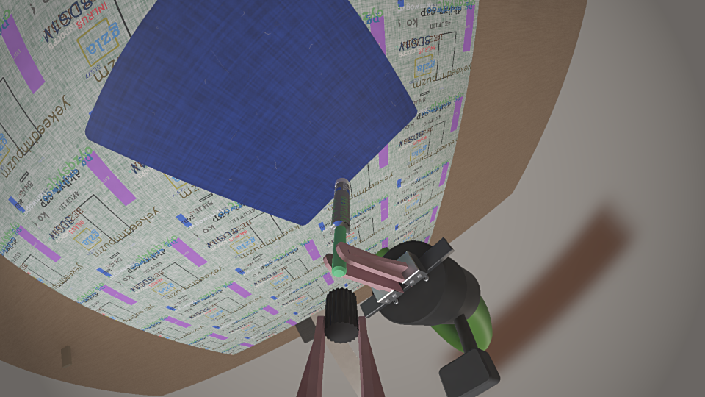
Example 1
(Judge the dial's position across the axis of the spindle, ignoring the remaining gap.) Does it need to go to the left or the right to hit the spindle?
left

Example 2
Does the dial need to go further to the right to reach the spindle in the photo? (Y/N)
N

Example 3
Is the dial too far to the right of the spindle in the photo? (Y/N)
Y

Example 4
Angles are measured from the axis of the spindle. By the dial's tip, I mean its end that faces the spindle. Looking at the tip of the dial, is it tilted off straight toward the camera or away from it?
Away

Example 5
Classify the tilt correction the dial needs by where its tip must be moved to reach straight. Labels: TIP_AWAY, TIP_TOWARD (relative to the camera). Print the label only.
TIP_TOWARD
